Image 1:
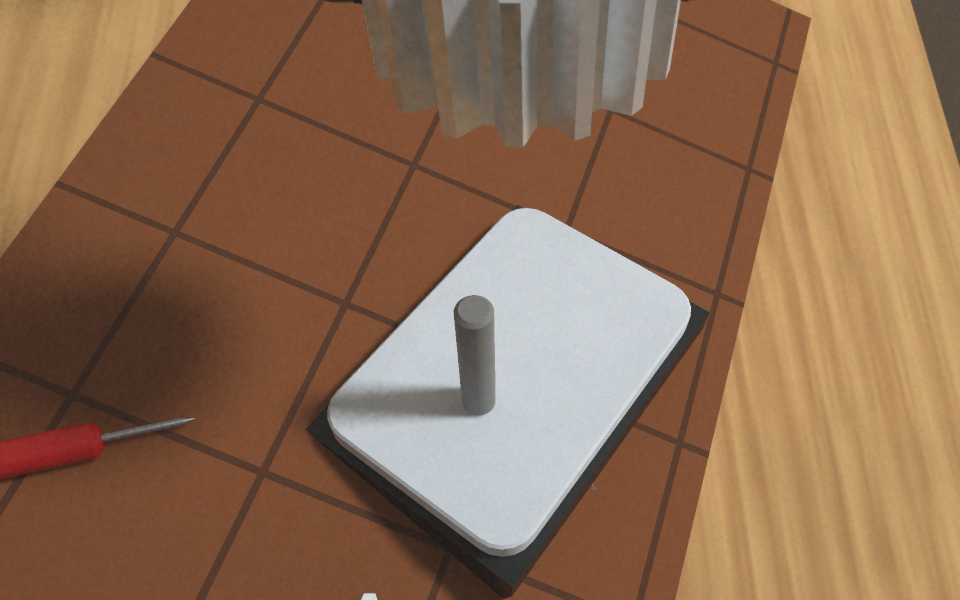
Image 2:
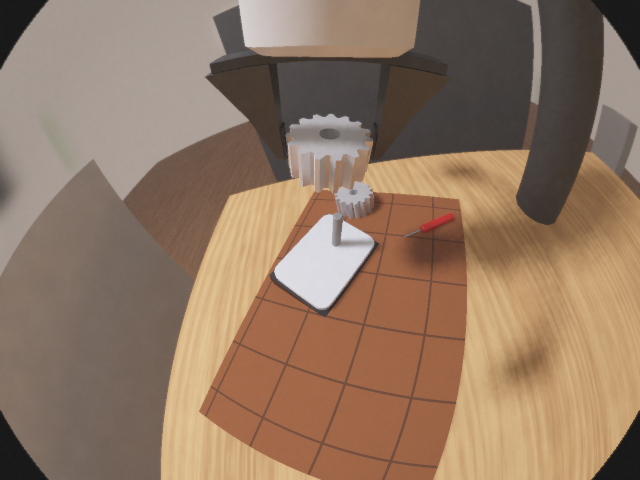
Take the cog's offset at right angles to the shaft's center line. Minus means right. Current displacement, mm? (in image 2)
8.9 mm
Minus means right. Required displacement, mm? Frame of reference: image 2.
-8.9 mm
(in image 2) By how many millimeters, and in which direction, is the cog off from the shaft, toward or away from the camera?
11.5 mm toward the camera
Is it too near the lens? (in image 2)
Yes
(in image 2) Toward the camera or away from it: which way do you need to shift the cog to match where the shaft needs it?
Away
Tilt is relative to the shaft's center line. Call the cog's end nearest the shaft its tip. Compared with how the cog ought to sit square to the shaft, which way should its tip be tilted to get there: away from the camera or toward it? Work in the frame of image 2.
Toward it
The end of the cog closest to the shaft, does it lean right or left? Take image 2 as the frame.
It leans left.
